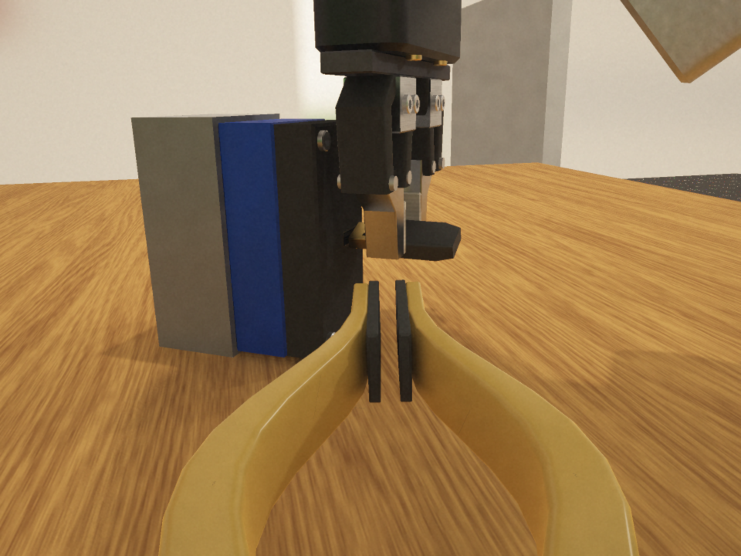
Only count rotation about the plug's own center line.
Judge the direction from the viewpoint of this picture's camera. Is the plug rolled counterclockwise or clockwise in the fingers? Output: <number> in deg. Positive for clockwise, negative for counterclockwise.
-20
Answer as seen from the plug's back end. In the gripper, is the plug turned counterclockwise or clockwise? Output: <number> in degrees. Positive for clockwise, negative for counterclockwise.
-20
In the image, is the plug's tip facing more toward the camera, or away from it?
Away
